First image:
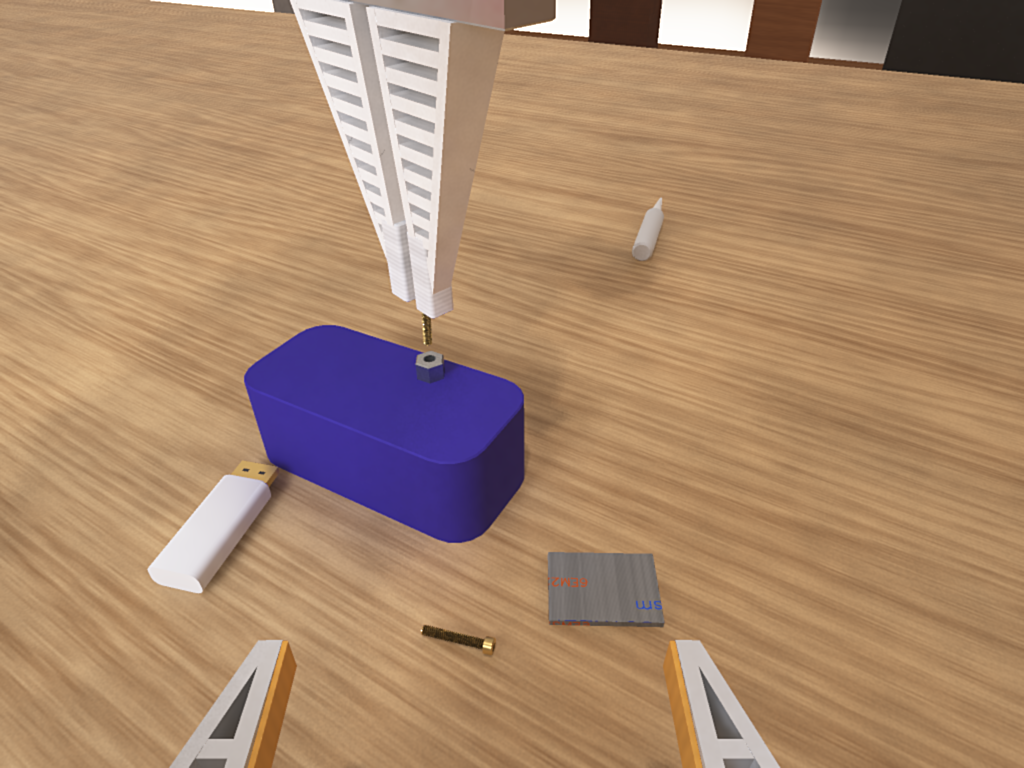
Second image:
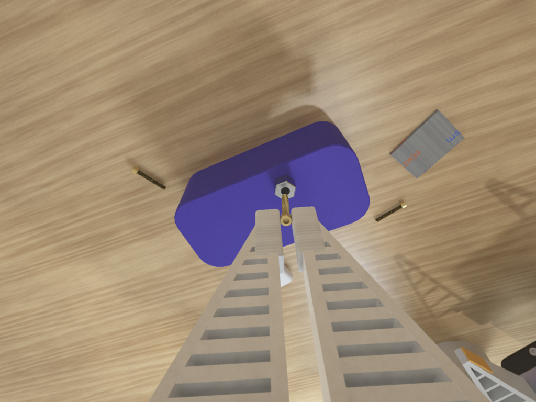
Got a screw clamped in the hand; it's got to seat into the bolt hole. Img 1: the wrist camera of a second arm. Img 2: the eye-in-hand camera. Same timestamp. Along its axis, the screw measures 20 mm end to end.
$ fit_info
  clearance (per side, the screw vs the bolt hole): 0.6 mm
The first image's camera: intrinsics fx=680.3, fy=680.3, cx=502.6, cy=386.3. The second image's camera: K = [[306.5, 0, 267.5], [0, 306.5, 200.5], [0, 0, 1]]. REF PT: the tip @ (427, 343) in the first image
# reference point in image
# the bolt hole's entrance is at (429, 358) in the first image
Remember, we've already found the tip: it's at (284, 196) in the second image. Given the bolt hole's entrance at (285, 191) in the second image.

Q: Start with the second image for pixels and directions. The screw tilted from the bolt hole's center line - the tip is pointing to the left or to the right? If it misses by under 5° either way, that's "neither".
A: neither

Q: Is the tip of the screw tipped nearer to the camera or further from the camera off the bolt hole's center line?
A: Further

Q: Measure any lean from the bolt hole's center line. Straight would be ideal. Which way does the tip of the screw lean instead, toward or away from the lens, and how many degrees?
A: Away from the lens, 5°

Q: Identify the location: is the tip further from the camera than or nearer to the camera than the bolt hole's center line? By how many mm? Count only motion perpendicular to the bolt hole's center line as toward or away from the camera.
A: 0.3 mm nearer
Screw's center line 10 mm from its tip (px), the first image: (426, 316)
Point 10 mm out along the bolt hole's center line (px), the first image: (426, 333)
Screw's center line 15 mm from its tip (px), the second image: (285, 213)
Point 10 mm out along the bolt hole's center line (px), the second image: (287, 202)
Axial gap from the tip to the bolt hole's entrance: 5.5 mm
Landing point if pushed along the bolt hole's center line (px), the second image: (284, 190)
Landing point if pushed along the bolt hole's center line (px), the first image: (429, 357)
